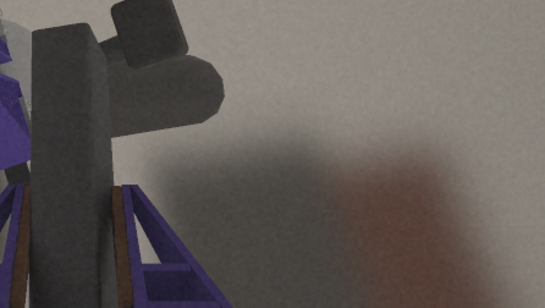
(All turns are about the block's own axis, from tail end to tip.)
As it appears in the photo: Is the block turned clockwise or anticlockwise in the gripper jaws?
Anticlockwise

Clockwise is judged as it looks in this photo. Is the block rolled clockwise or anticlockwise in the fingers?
Anticlockwise

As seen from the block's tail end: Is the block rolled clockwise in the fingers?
No
